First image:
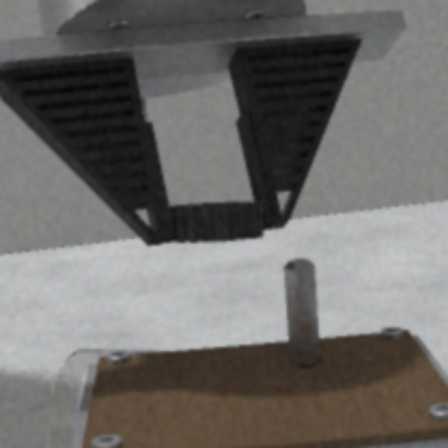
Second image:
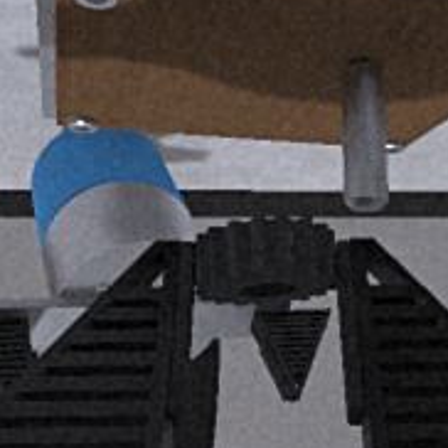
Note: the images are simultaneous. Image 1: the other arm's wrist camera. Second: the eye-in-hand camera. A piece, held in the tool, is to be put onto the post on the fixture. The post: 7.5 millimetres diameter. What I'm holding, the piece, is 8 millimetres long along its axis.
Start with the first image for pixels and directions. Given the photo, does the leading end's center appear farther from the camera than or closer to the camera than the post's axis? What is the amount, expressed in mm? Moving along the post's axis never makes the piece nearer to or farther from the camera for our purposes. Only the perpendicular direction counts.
Farther, 2 mm
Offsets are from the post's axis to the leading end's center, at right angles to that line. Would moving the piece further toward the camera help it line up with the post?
Yes
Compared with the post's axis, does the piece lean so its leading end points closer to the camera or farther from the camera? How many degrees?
Closer, 8°
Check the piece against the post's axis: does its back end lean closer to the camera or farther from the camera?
Farther
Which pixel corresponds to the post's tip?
x=299, y=260
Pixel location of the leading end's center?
x=217, y=239
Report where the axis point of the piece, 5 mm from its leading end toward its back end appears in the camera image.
x=216, y=217
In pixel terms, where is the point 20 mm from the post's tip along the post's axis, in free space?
x=293, y=176
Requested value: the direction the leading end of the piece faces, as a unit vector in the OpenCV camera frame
[0.05, 1.00, 0.06]
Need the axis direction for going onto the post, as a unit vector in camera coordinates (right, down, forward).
[0.06, 0.98, 0.20]
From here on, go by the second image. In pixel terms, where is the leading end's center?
x=263, y=238
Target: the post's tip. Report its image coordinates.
x=366, y=209
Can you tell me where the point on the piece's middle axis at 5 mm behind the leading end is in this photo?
x=266, y=269
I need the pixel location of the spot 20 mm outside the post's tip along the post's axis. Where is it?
x=370, y=329
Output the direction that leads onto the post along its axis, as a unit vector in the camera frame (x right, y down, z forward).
[-0.01, -0.99, 0.16]
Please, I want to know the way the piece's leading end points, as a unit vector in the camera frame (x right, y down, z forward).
[-0.07, -0.95, 0.29]
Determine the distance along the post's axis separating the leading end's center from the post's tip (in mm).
6 mm
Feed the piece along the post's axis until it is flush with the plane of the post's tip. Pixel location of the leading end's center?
x=263, y=200
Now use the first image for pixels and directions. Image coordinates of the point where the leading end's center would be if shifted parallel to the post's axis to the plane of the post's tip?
x=219, y=264
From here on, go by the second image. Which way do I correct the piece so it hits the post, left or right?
right
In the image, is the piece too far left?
Yes
